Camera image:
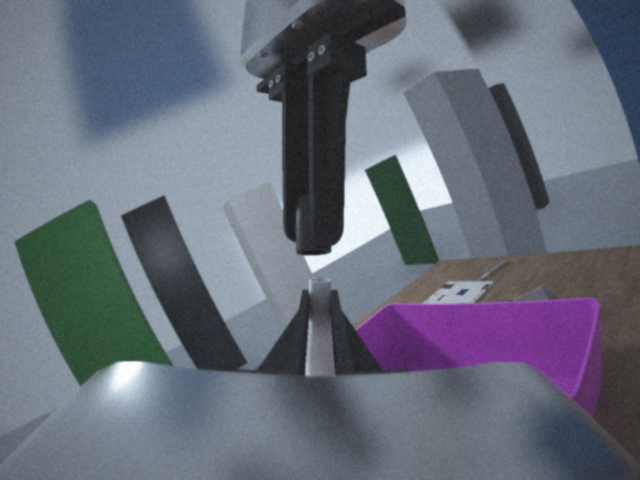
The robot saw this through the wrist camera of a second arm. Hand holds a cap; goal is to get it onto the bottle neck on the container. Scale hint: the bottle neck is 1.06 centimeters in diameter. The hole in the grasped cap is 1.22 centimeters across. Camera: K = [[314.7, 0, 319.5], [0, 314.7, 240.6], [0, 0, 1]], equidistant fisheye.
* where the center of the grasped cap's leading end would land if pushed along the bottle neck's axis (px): (314, 280)
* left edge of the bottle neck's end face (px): (309, 279)

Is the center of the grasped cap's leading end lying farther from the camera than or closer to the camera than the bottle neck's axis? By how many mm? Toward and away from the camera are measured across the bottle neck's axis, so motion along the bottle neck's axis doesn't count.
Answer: Can't tell exactly from this view: somewhere between 9 mm closer and 2 mm farther. I'd look again from closer, or from another side.

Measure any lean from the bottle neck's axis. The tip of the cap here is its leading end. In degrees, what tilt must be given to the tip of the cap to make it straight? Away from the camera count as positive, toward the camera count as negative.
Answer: +19°

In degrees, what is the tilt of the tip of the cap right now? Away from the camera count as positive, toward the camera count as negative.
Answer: -19°
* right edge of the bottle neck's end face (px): (330, 279)
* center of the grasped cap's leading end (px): (314, 252)
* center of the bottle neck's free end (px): (320, 279)
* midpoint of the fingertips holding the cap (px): (312, 244)
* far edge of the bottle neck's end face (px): (319, 277)

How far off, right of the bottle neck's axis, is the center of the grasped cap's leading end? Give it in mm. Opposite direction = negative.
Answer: -3
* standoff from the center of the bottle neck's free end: 14 mm
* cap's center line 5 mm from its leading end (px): (313, 242)
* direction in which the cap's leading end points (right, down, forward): [0.03, 0.97, -0.24]
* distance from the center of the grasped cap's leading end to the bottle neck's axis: 4 mm
